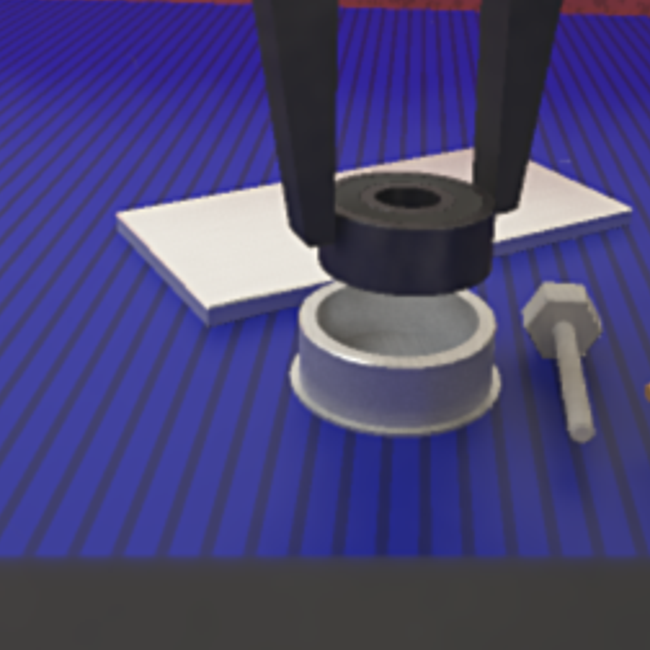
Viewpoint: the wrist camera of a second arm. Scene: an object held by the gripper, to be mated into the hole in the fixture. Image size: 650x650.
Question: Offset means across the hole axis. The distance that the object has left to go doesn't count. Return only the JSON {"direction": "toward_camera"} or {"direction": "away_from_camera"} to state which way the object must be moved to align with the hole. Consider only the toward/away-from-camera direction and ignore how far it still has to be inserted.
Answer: {"direction": "away_from_camera"}
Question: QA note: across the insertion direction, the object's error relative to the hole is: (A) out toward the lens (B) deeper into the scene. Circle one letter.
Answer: A
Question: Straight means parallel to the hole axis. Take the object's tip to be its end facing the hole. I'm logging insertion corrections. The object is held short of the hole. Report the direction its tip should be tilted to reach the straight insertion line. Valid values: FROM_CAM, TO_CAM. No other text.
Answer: FROM_CAM
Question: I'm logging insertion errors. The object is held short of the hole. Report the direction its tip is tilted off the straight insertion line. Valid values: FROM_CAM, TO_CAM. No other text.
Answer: TO_CAM
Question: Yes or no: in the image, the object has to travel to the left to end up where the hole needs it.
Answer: Yes
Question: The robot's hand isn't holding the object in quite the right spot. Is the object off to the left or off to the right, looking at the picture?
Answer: It's off to the right.
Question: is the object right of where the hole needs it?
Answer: yes
